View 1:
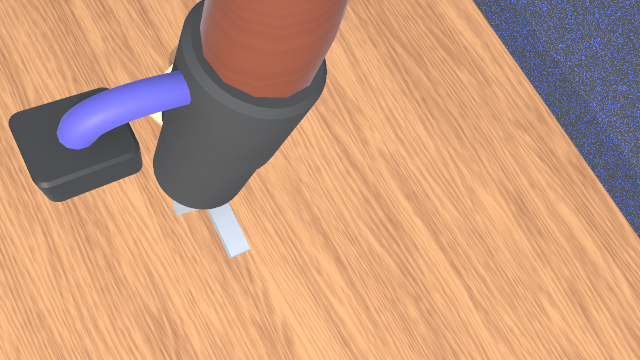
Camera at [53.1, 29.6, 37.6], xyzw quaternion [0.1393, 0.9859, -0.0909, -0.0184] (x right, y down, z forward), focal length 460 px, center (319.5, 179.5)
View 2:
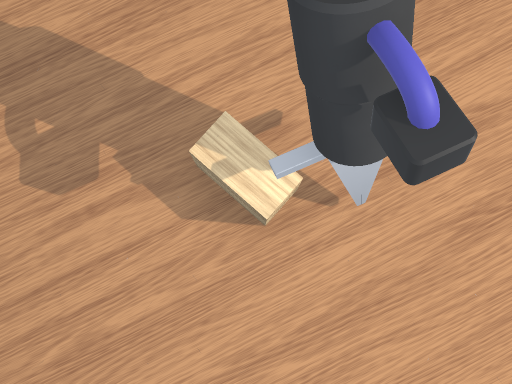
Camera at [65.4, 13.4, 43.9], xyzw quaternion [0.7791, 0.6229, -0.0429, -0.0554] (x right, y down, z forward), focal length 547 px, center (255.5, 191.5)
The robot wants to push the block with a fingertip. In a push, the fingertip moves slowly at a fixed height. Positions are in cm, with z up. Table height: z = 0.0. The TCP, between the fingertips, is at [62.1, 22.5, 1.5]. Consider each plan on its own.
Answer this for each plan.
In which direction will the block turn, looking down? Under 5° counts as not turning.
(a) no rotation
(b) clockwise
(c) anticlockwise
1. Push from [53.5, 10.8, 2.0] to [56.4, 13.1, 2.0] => a
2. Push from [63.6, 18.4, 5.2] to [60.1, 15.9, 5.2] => a
